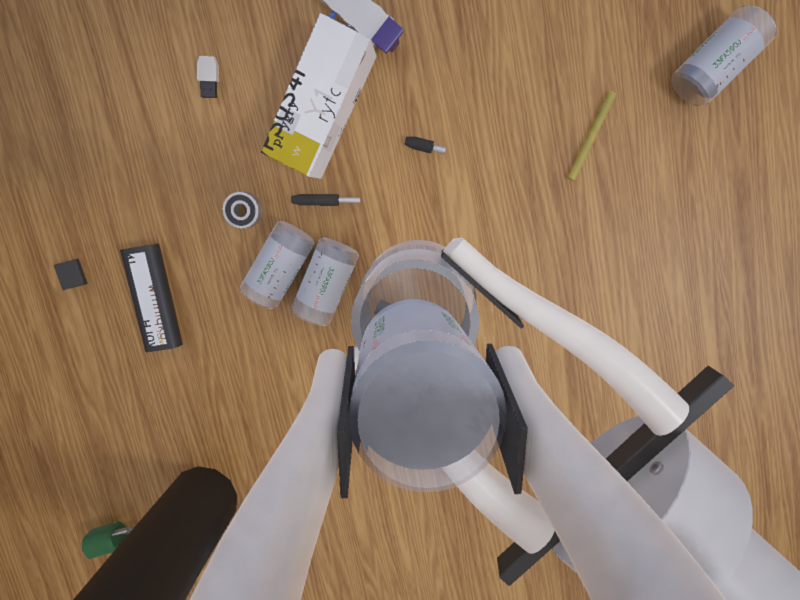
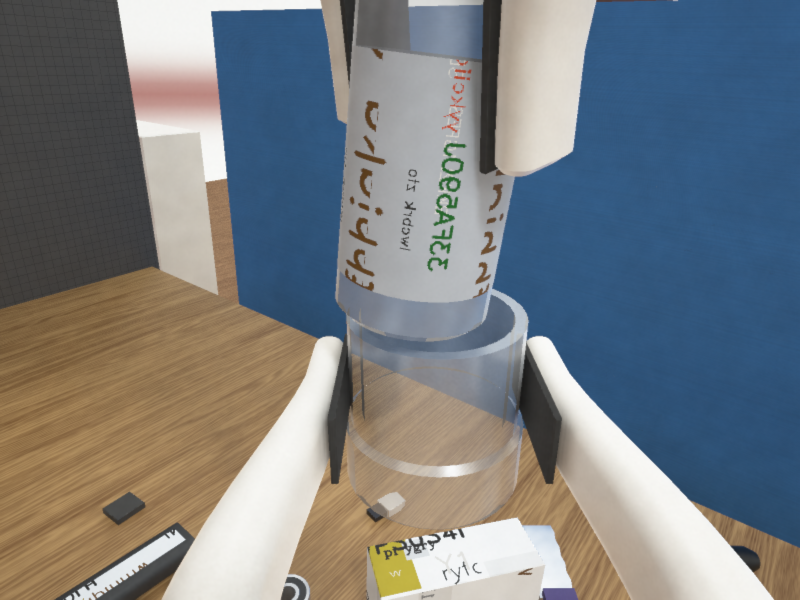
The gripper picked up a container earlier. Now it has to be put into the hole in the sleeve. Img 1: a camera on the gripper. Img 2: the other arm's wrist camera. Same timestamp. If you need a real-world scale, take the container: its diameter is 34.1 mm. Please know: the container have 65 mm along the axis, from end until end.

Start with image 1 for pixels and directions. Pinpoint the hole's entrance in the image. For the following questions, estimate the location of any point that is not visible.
(414, 322)

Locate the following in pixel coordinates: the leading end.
(413, 349)

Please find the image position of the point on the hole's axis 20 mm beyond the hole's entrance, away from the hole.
(412, 340)

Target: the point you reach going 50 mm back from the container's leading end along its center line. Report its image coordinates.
(423, 397)

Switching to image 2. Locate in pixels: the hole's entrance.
(436, 313)

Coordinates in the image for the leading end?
(410, 307)

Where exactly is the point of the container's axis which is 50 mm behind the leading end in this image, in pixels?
(442, 69)

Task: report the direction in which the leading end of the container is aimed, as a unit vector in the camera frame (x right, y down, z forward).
[-0.11, 0.90, 0.43]

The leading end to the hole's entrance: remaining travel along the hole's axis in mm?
3.8 mm

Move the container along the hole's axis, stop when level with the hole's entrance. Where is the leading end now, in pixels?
(410, 322)

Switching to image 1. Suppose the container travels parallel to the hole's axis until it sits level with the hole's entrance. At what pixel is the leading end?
(413, 346)

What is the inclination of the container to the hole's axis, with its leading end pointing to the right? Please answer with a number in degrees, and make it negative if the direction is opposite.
-4

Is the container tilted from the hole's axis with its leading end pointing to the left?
yes

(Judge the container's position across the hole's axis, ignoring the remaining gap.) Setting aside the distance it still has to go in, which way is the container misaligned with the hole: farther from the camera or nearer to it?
Farther

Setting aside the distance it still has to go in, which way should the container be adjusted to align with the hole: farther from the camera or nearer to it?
Nearer

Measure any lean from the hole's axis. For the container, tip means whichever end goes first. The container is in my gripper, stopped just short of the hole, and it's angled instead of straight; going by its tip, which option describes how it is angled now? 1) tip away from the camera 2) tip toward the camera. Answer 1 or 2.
1

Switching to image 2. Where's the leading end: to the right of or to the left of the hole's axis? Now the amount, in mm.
left, 6.1 mm

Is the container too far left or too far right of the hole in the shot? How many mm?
Left, 6.1 mm
